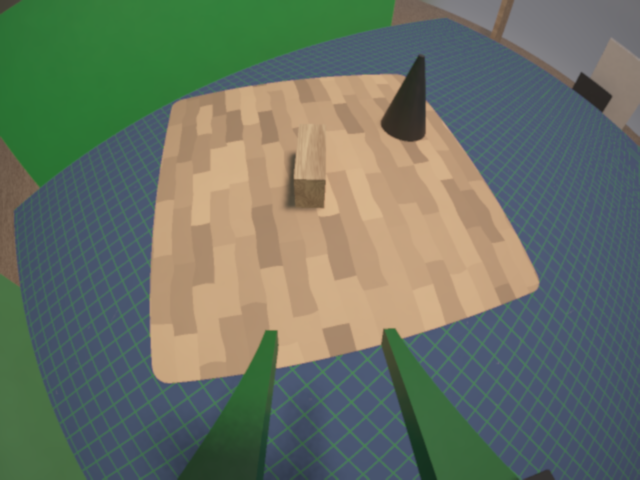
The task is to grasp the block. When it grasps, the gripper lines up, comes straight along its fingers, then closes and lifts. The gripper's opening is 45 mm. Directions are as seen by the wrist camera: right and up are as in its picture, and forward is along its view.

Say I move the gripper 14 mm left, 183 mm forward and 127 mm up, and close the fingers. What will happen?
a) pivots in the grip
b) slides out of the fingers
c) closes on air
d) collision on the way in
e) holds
e

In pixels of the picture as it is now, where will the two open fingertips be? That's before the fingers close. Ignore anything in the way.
[289, 157] and [332, 157]

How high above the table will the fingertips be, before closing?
37 mm

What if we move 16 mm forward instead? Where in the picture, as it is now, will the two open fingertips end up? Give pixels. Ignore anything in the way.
[282, 327] and [375, 326]

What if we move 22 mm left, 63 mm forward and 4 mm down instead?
[256, 311] and [327, 312]

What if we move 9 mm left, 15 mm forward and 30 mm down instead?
[266, 382] and [356, 381]
